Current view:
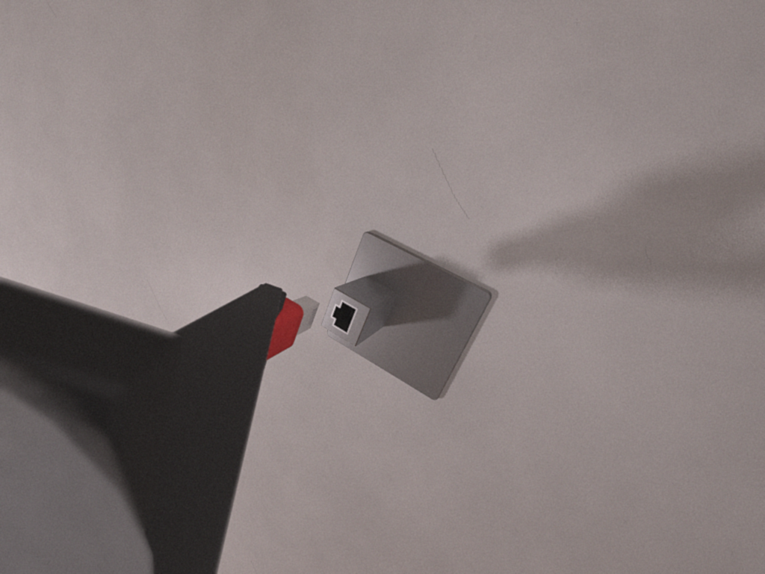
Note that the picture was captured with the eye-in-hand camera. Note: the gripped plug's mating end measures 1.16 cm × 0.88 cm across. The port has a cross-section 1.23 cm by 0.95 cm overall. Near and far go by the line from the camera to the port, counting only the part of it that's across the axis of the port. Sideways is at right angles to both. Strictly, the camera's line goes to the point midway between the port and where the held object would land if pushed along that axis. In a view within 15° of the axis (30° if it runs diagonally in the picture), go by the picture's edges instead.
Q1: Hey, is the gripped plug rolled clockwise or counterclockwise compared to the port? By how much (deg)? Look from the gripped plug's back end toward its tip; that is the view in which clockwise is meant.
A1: 0°
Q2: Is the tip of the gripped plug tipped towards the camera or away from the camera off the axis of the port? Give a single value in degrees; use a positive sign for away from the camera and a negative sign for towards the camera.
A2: 2
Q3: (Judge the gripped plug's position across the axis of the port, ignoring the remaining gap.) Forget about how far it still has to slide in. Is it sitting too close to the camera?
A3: No
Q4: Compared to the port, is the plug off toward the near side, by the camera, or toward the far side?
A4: Toward the far side, 1 mm.
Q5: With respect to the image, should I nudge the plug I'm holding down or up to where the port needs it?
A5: down
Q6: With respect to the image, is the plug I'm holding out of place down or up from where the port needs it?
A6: up
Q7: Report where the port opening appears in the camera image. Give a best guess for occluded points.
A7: (344, 317)
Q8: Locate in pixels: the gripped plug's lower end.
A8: (308, 311)
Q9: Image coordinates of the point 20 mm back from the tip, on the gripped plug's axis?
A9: (278, 325)
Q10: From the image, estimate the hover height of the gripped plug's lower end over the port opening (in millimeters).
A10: 20 mm
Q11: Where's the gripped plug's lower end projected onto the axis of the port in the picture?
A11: (319, 330)
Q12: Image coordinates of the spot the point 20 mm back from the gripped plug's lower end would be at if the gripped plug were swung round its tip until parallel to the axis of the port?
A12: (276, 325)
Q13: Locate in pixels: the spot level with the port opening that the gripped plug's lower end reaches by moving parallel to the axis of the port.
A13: (334, 300)
